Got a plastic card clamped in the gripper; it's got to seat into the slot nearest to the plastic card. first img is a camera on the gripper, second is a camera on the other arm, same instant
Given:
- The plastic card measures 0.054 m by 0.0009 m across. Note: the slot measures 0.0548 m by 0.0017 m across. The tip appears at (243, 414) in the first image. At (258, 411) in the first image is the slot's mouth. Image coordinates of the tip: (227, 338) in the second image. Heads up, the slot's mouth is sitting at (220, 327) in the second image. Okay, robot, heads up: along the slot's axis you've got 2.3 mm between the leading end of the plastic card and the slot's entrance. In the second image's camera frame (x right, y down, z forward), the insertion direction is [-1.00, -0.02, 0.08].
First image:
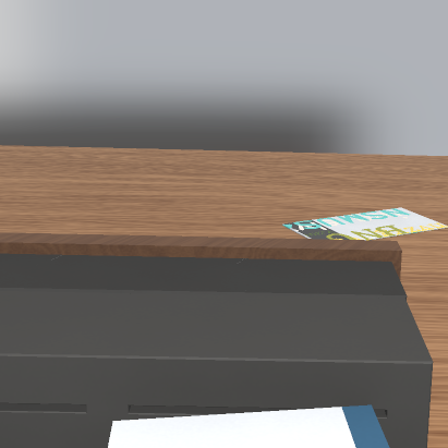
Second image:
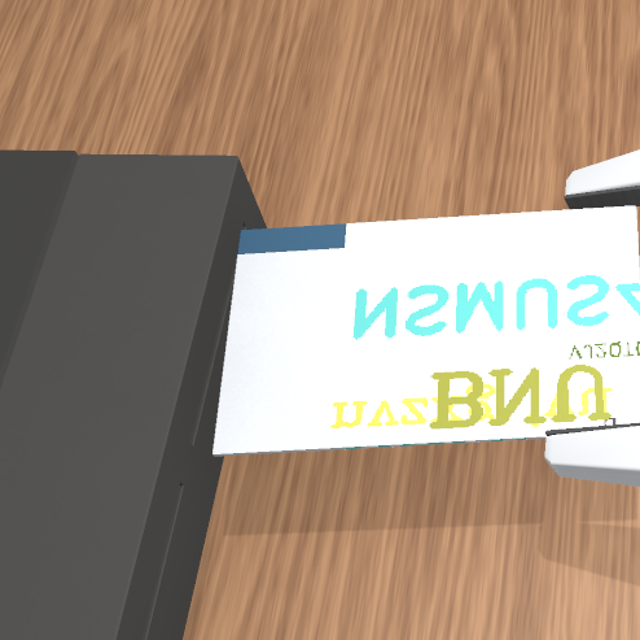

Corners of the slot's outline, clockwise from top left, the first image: (131, 406), (384, 410), (383, 417), (131, 413)
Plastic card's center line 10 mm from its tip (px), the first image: (246, 439)
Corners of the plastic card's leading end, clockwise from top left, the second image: (239, 235), (240, 237), (213, 450), (212, 448)
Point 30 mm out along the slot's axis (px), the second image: (361, 330)
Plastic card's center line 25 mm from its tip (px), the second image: (346, 331)
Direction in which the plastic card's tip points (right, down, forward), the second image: [-1.00, 0.06, 0.05]
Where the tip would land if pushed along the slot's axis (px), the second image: (216, 337)
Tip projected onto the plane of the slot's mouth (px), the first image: (244, 408)

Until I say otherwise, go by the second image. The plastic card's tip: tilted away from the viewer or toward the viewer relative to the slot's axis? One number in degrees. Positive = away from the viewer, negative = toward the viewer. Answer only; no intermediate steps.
-2

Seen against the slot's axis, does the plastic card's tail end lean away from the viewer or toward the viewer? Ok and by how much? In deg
2° away

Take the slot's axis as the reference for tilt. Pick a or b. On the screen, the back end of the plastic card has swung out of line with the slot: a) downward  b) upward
b

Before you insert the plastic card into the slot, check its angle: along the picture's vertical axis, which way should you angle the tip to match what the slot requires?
Up

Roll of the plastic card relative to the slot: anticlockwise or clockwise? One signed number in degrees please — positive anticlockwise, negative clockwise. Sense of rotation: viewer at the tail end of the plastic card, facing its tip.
2

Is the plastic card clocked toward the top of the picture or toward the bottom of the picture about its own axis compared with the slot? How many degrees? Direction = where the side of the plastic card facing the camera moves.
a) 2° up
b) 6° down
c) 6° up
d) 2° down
d

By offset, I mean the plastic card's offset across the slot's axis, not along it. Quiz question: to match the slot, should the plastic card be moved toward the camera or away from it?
Away from it

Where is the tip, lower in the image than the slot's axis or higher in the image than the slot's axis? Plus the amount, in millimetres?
2 mm lower

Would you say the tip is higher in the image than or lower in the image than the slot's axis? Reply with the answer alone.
Lower
